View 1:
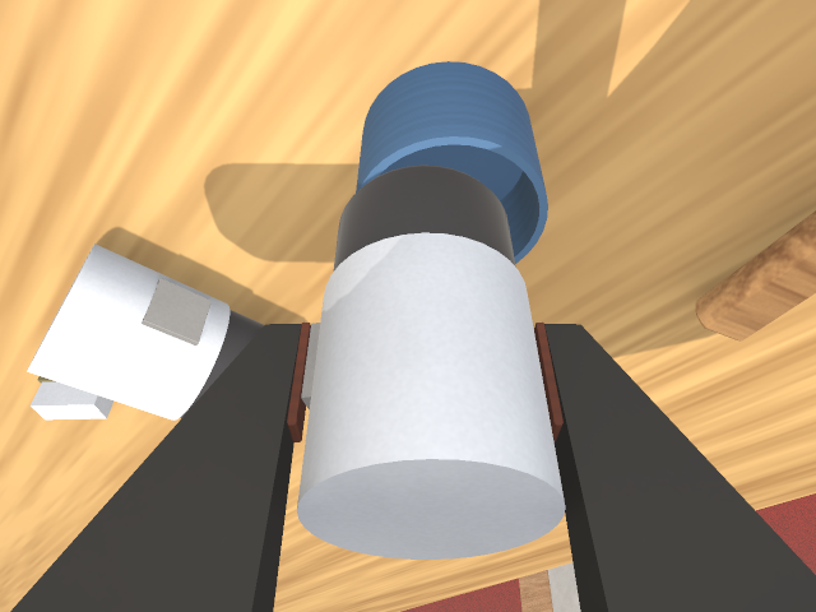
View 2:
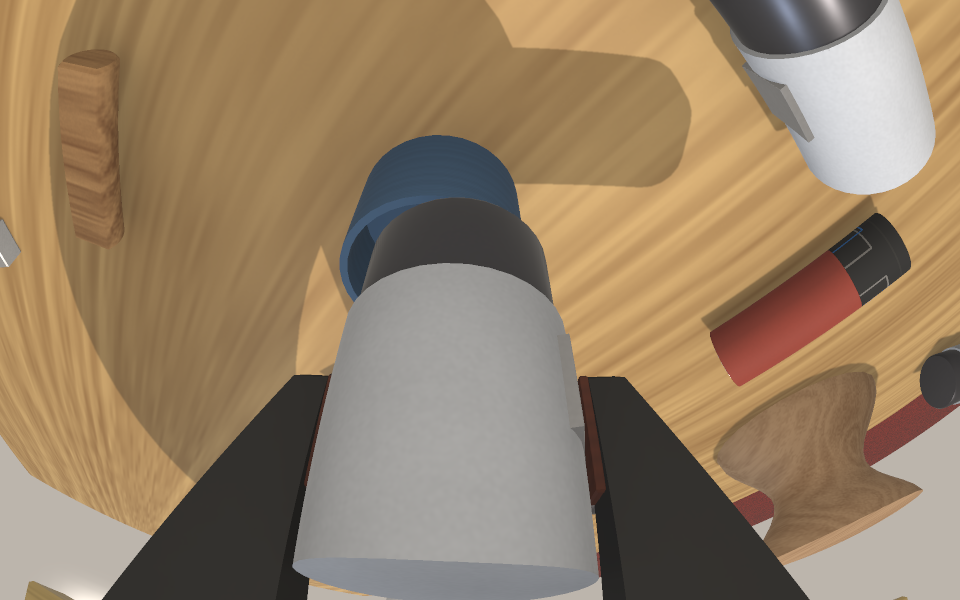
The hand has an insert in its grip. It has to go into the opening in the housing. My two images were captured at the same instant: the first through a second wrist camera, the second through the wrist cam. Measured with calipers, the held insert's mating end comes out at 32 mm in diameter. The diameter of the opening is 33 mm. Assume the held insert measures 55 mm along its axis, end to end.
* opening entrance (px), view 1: (450, 220)
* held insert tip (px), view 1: (423, 231)
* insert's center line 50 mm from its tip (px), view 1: (429, 484)
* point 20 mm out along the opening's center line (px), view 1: (454, 301)
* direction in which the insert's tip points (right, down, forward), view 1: [0.00, -0.76, 0.65]
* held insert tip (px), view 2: (458, 267)
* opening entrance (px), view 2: (432, 277)
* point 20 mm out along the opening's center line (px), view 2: (425, 361)
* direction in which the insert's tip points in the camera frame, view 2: [0.00, -0.70, 0.71]
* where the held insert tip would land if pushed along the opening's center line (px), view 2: (458, 266)
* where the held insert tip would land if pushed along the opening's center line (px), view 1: (423, 230)
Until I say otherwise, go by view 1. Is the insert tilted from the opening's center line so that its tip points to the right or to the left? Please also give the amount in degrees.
left, 1°
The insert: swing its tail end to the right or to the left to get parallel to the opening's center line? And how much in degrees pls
left, 1°
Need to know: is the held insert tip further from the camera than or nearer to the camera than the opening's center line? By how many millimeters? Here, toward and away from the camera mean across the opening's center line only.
further, 2.3 mm
